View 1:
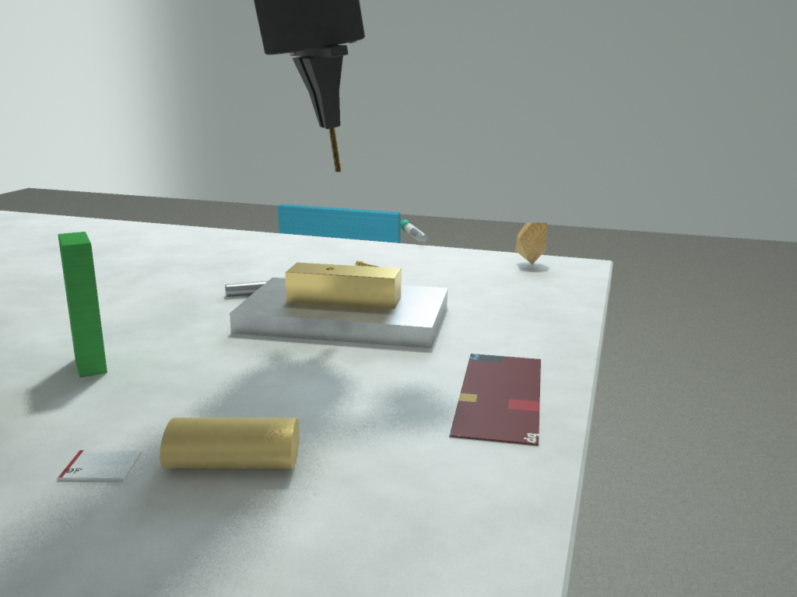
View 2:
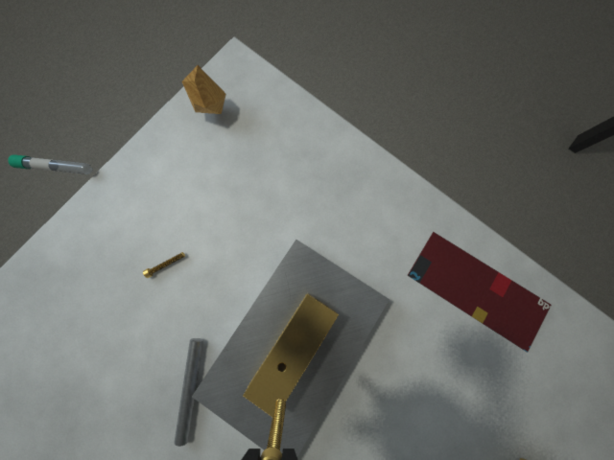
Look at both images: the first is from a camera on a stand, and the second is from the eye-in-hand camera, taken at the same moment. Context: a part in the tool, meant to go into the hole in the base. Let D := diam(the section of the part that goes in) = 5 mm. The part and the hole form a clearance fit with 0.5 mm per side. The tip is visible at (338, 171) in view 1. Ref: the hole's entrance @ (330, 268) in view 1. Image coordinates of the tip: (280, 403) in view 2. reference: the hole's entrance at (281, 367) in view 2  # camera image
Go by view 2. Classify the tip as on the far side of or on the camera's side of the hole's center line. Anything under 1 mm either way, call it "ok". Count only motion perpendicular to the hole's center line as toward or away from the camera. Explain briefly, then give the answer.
View 2: tip at (280, 403), hole at (281, 367)
View 1: tip at (338, 171), hole at (330, 268)
Let g be the gap along the axis, d the offset away from view 2's camera, and s the offset to the right in view 2
s ≈ 4.3 mm
In view 2 it looks 14.2 mm out along the axis: 0.29 g + 0.96 d - 0.03 s = 14.2
In view 1 it looks 70.0 mm out along the axis: 0.96 g - 0.02 d - 0.28 s = 70.0
Solving: g = 74.0 mm, d = -7.4 mm
Final answer: Camera's side
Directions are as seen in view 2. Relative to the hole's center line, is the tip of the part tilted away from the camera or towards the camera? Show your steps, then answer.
Tip at (280, 403)
30 mm back along its center line: (272, 453)
If it were straight, that would be at (272, 440)
The difference has a component of 13.0 px away from the camera
At about 3.18 px/mm, that's 13.0 / 3.18 = 4.1 mm
Its back end leans asin(4.1 / 30) = 8° that way, so its tip points towards the camera
Final answer: Towards
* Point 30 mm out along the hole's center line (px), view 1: (329, 230)
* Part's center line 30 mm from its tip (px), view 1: (332, 130)
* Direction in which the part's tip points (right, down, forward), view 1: [0.12, 0.92, 0.36]
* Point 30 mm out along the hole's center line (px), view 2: (277, 382)
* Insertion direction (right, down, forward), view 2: [0.00, 0.17, 0.99]
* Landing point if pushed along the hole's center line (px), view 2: (290, 358)
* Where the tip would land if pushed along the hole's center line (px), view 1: (340, 270)
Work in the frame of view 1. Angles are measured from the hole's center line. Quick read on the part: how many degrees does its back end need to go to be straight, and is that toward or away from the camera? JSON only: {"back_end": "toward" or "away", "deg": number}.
{"back_end": "away", "deg": 2}
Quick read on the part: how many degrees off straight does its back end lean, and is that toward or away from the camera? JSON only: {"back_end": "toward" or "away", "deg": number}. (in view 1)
{"back_end": "toward", "deg": 2}
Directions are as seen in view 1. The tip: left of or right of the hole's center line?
Right
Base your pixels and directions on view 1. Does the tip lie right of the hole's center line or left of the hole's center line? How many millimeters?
Right, 7.6 mm
